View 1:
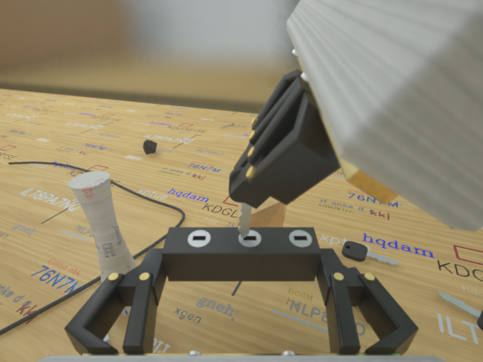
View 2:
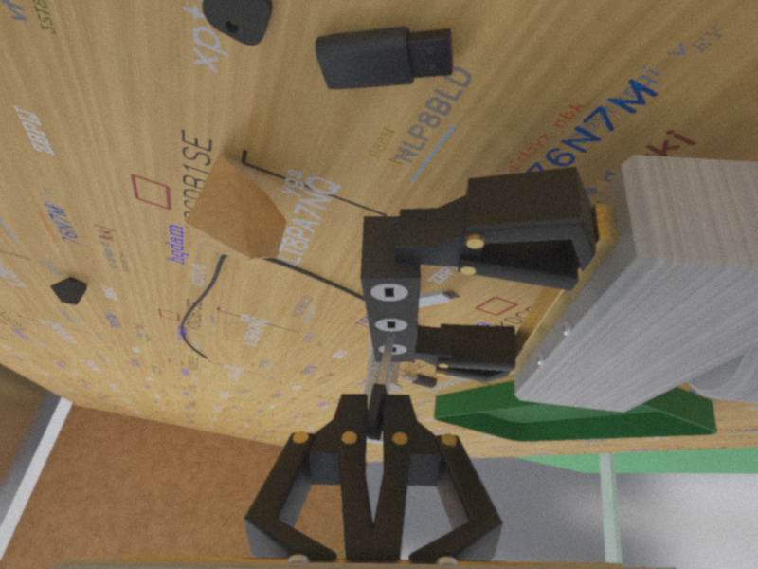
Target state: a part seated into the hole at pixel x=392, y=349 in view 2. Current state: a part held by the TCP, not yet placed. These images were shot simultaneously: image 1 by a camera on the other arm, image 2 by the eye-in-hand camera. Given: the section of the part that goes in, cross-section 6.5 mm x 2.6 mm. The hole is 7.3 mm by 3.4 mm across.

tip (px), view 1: (242, 236)
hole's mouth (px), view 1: (199, 238)
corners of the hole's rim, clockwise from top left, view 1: (193, 236), (206, 236), (205, 240), (192, 240)
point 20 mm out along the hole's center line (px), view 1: (195, 211)
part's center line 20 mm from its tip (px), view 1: (245, 205)
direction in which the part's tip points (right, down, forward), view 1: [-0.07, 0.89, 0.46]
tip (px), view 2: (391, 333)
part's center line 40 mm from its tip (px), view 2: (372, 434)
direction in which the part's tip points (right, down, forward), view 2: [0.18, -0.84, 0.52]
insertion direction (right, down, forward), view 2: [0.03, -0.88, 0.47]
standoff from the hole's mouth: 2 mm
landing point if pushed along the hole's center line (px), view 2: (391, 329)
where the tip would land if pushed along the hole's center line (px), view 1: (242, 238)

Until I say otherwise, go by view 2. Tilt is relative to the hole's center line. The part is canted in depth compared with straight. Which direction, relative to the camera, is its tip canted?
Away from the camera

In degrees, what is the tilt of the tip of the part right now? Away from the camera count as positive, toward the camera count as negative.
+4°

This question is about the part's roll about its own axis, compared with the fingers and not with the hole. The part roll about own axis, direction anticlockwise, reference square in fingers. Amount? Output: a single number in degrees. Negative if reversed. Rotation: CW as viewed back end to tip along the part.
7

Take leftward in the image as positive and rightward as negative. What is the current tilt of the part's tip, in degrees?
-9°

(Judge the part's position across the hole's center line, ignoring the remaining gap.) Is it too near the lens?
Yes

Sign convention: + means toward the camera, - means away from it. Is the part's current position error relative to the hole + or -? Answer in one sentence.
The error is +.

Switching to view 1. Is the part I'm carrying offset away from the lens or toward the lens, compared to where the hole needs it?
It's offset toward the lens.

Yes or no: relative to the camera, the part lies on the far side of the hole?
No
